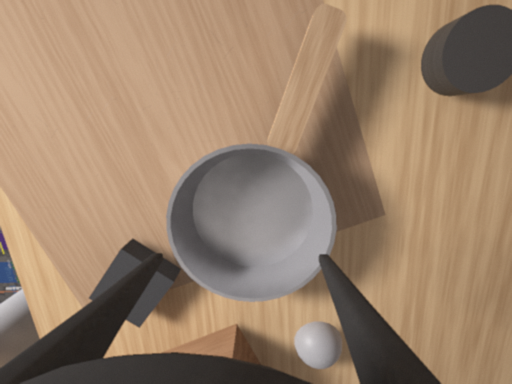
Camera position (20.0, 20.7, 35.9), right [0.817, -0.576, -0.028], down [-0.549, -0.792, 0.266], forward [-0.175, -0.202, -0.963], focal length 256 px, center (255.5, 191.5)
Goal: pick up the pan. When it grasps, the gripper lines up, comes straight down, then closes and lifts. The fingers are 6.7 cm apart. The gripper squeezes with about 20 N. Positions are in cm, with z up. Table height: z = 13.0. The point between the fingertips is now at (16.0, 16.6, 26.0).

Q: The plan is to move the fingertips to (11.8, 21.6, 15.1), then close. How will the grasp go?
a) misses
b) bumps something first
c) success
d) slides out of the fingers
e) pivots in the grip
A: e

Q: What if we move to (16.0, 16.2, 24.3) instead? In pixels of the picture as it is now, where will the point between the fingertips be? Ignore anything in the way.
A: (247, 244)

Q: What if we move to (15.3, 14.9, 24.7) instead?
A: (251, 275)

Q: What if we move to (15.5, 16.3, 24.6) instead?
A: (238, 251)

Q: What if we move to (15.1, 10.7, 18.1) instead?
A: (284, 266)

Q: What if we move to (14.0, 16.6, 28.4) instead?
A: (190, 318)

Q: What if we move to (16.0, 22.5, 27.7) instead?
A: (128, 147)

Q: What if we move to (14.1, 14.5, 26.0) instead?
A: (234, 312)
